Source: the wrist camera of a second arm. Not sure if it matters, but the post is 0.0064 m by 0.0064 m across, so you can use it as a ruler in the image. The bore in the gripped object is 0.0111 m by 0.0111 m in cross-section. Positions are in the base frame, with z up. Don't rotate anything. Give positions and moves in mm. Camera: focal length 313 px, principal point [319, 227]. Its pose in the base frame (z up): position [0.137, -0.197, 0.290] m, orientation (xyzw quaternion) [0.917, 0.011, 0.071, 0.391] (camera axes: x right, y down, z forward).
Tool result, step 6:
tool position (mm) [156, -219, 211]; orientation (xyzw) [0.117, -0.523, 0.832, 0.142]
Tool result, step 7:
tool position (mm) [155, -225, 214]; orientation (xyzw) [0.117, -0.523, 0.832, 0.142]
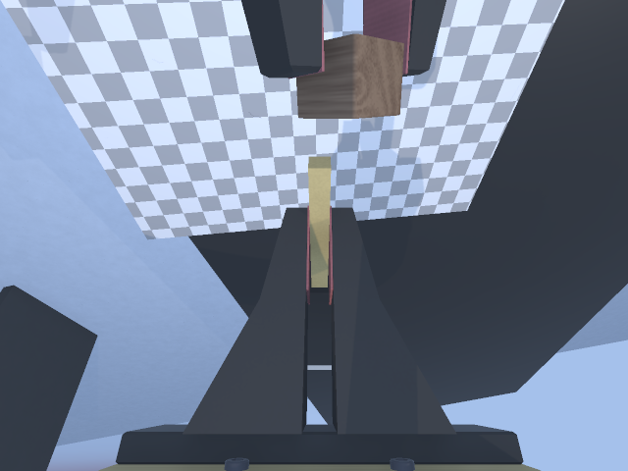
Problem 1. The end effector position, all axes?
[155, -225, 214]
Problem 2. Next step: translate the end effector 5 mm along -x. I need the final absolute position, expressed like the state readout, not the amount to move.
[150, -225, 214]
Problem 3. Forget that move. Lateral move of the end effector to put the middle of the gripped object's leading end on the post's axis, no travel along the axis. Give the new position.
[148, -226, 211]
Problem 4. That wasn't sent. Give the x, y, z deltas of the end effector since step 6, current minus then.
[-1, -6, 3]
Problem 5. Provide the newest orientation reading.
[0.117, -0.523, 0.832, 0.142]
